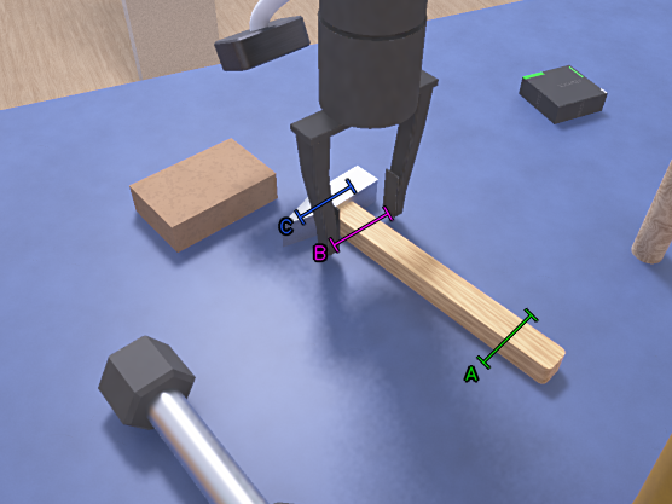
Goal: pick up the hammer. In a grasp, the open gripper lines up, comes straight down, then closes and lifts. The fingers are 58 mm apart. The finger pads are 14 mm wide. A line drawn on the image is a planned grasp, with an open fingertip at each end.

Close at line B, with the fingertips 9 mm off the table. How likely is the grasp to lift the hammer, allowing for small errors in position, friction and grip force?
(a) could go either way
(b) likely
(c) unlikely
b
